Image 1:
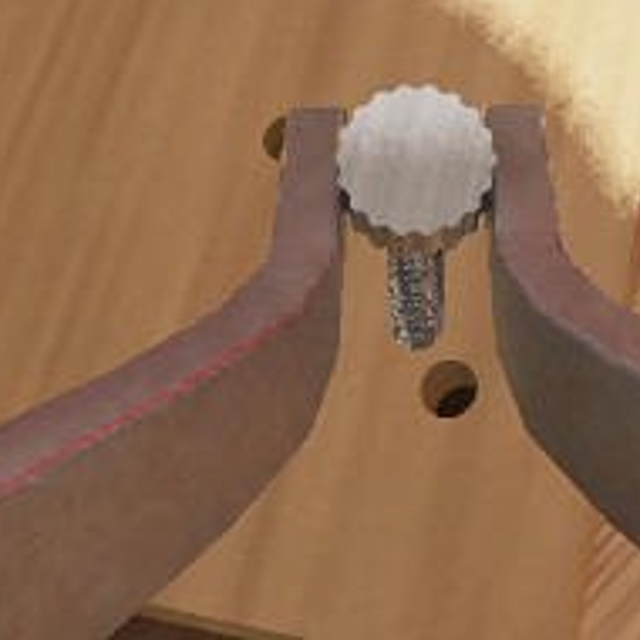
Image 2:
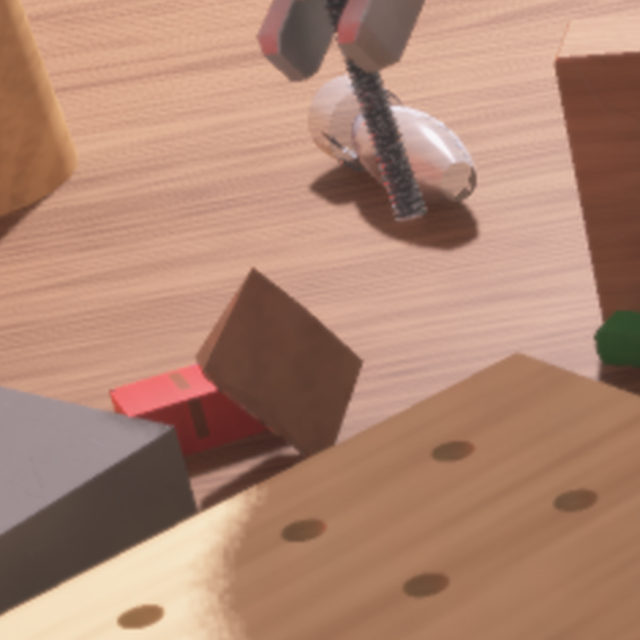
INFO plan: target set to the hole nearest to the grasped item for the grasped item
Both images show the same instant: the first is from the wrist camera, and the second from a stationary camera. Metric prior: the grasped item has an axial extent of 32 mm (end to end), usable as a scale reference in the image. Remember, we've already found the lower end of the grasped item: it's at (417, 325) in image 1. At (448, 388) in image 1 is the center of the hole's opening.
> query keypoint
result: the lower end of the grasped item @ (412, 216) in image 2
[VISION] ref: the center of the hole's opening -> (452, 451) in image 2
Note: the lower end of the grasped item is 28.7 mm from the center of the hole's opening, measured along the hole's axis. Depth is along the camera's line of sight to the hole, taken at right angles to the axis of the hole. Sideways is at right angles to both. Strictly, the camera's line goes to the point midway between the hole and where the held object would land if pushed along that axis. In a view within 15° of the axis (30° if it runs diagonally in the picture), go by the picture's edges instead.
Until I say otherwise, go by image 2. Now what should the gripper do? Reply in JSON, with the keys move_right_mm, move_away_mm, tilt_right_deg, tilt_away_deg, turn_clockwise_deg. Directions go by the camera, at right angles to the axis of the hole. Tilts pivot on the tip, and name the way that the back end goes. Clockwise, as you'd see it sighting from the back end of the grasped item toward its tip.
{"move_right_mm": -1.4, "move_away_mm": -6.4, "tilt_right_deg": 6, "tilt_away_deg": -11, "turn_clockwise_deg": 0}
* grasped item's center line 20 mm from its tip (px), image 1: (416, 229)
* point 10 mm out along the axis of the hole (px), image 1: (426, 348)
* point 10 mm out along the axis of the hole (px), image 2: (436, 379)
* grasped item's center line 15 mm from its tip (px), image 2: (371, 95)
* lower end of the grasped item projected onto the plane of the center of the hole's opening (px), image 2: (458, 426)
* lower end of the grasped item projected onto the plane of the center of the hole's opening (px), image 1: (485, 448)
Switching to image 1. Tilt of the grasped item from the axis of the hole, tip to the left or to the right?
left
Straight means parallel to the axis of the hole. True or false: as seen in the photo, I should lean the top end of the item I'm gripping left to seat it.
True
